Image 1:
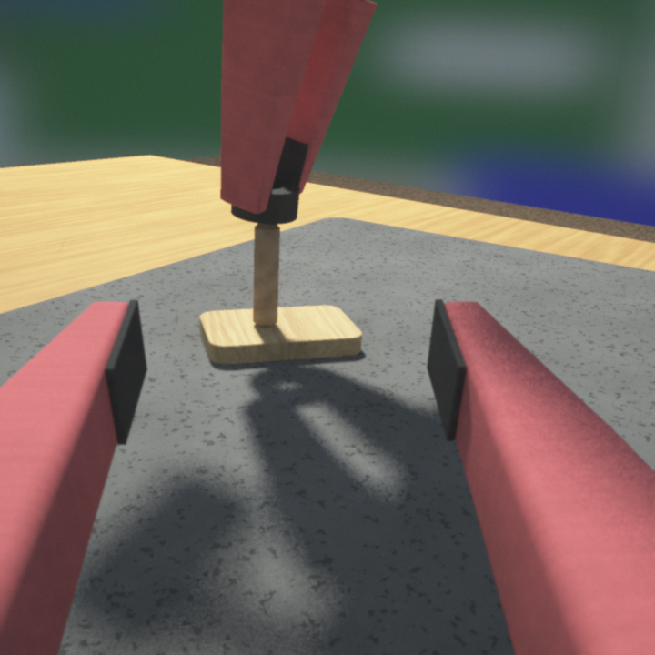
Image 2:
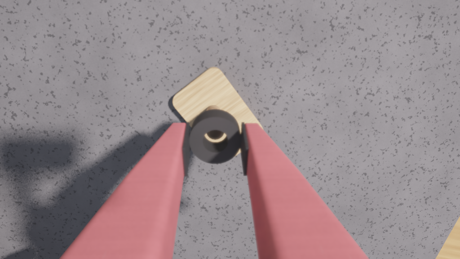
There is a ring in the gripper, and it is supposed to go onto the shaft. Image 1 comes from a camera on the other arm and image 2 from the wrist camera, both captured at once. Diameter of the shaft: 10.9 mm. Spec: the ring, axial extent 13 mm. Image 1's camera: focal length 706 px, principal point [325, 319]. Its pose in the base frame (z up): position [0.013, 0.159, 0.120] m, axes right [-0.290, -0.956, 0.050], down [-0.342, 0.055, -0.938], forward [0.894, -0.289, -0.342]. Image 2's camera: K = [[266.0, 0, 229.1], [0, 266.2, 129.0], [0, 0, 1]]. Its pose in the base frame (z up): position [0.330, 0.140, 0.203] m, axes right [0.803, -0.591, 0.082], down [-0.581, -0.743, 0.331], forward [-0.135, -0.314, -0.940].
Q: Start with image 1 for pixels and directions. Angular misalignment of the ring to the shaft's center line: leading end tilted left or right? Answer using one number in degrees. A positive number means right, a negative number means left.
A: -3.3
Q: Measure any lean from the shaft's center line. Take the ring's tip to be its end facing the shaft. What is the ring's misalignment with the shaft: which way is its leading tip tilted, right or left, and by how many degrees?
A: Left, 3.3 degrees
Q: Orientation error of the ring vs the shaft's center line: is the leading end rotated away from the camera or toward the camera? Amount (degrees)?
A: 3.6° away
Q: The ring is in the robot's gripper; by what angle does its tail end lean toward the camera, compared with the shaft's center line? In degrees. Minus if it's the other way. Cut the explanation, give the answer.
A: 3.6
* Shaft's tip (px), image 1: [267, 222]
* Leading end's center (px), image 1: [264, 214]
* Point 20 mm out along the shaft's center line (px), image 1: [268, 175]
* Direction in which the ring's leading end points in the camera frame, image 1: [-0.11, 0.91, 0.40]
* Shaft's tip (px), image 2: [215, 132]
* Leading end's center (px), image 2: [215, 131]
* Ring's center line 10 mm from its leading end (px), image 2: [215, 139]
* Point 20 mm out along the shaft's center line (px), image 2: [216, 145]
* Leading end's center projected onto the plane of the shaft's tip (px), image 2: [215, 129]
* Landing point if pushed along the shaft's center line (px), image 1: [263, 222]
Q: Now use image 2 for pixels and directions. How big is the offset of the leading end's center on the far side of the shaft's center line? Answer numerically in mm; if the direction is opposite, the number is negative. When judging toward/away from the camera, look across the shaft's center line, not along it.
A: -1.6
